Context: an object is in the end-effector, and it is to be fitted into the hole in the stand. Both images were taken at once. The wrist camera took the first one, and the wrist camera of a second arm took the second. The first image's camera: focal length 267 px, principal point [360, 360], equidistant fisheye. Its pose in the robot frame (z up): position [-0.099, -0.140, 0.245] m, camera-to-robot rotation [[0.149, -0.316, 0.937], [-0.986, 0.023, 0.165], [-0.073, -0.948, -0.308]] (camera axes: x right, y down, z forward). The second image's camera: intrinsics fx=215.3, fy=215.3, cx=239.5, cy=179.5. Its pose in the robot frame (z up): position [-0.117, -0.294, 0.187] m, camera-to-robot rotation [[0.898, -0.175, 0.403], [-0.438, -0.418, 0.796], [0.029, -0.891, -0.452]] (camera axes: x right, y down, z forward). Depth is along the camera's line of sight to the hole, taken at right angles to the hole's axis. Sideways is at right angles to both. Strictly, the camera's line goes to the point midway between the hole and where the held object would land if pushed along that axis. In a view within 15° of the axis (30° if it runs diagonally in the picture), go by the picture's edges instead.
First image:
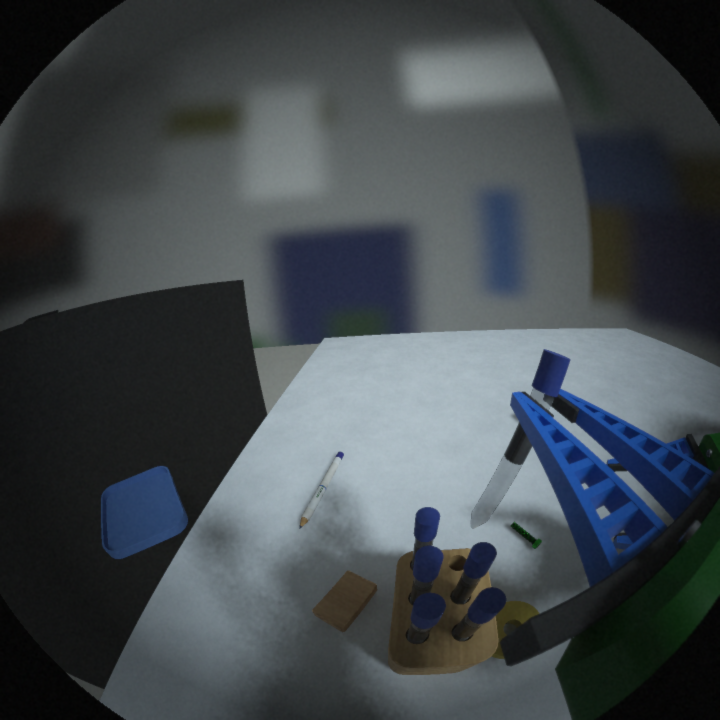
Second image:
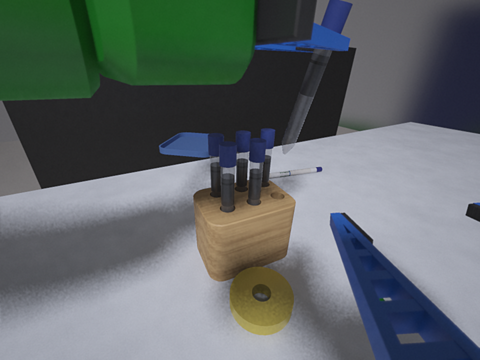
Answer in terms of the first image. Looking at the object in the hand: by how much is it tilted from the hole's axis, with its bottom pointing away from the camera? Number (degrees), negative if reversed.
-9
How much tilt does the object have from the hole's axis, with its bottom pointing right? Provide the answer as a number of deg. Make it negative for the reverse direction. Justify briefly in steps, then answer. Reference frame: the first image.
Bottom at [472, 527]
50 mm back along its center line: [521, 444]
If it were straight, that would be at [494, 447]
The difference has a component of 26.2 px right
At about 2.45 px/mm, that's 26.2 / 2.45 = 10.7 mm
Its upper end leans asin(10.7 / 50) = 12° that way, so its bottom points left
So: -12
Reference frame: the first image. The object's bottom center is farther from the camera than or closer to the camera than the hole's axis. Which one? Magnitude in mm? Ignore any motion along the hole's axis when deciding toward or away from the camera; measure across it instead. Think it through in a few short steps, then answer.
The first image: bottom at [472, 527], hole at [457, 562]
The second image: bottom at [284, 153], hole at [277, 195]
Let g be the gap along the axis, d the offset away from the first image's camera, and s the offset to the right in the first image
s ≈ 0.7 mm
In the first image it looks 19.1 mm out along the axis: 0.5 g + 0.87 d = 19.1
In the second image it looks 31.5 mm out along the axis: 0.86 g + 0.13 d - 0.49 s = 31.5
Solving: g = 36.9 mm, d = 0.7 mm
So: farther, 0.7 mm
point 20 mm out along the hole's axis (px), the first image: [464, 545]
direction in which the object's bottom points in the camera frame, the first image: [-0.19, 0.94, 0.29]
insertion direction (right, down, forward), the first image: [0.07, 0.95, 0.31]
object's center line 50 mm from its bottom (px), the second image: [310, 82]
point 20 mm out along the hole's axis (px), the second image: [280, 173]
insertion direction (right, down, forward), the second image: [-0.03, 0.89, 0.45]
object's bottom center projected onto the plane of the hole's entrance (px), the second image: [278, 196]
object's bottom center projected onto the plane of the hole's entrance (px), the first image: [459, 561]
